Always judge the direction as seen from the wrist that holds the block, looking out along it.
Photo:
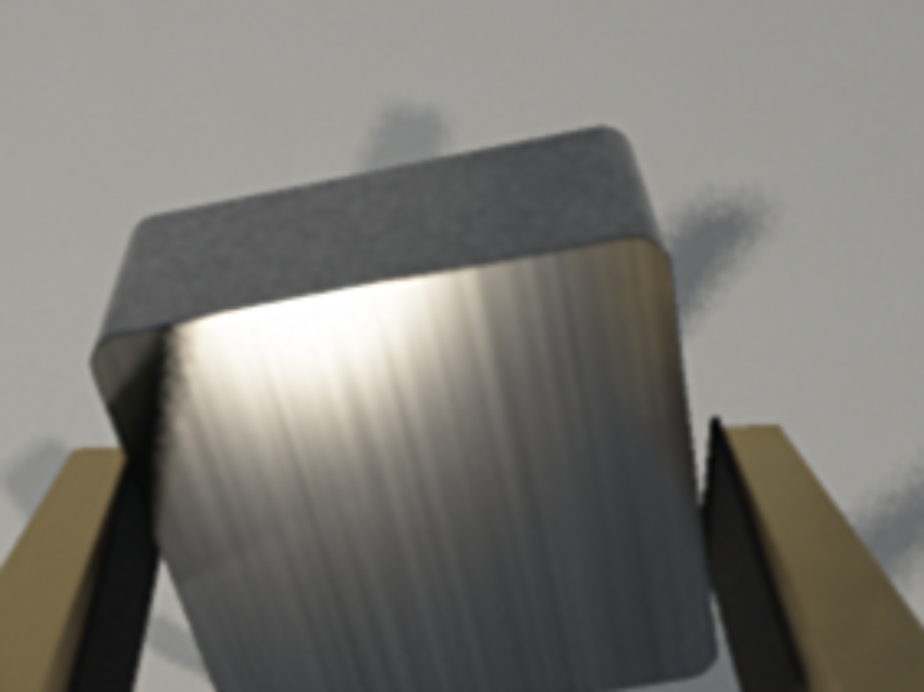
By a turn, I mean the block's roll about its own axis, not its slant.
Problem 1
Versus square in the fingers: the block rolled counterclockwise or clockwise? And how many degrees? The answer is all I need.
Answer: 10° counterclockwise
